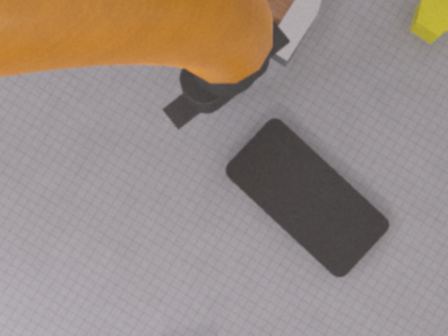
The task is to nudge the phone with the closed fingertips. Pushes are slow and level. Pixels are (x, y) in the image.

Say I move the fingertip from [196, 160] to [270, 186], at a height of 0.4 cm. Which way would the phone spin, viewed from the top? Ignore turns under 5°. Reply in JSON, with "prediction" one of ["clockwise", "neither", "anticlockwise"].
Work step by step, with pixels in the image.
In the image, it goes mostly right.
The center of mass is at [306, 197].
The push's line passes through the center of mass.
Pushing right, through the center of mass, slides it with almost no turn.
Answer: {"prediction": "neither"}
